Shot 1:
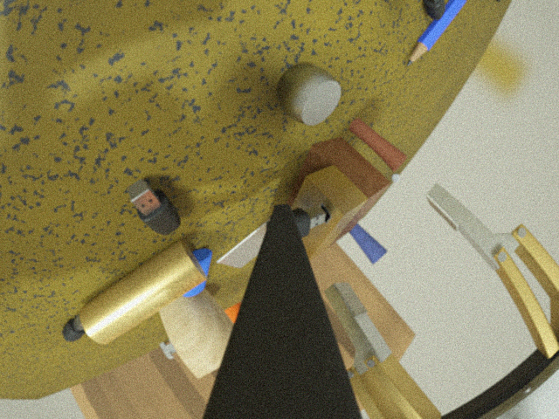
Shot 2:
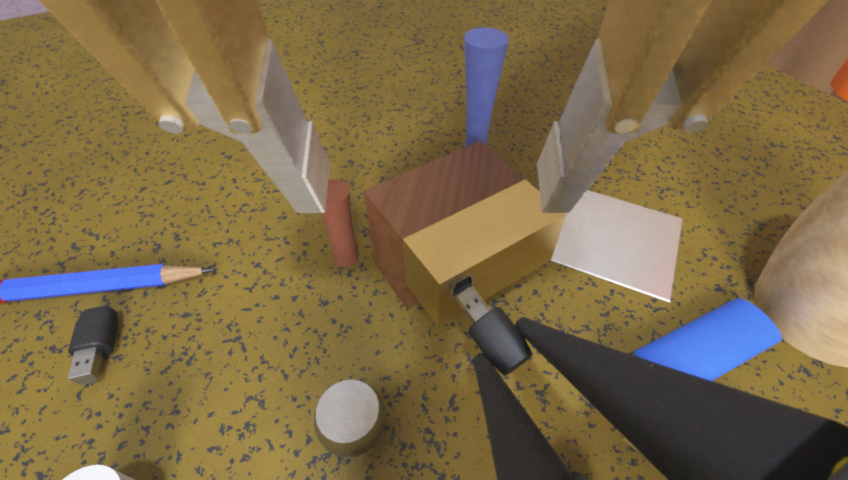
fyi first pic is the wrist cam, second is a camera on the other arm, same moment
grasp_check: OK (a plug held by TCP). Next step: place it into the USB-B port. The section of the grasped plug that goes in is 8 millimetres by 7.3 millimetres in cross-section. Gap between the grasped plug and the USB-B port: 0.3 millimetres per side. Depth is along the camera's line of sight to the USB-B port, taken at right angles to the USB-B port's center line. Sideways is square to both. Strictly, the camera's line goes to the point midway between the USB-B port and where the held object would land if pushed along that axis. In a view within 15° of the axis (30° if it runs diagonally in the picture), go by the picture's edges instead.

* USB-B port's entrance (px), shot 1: (323, 214)
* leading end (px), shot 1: (320, 214)
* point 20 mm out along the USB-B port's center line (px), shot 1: (297, 229)
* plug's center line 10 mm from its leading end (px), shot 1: (306, 220)
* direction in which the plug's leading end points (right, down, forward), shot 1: [0.82, -0.28, 0.50]
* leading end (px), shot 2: (464, 293)
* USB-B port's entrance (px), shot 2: (462, 285)
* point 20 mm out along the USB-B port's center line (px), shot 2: (496, 325)
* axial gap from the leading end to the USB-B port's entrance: 3.0 mm
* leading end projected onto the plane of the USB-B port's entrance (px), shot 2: (459, 287)
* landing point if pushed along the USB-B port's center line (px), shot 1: (324, 212)

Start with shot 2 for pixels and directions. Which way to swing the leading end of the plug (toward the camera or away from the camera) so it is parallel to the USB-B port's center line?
away

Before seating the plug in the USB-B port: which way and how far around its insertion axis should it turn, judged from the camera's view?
clockwise 23°

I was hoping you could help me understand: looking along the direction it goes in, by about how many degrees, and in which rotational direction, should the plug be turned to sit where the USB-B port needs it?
23° clockwise

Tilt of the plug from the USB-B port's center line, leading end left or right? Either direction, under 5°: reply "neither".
neither
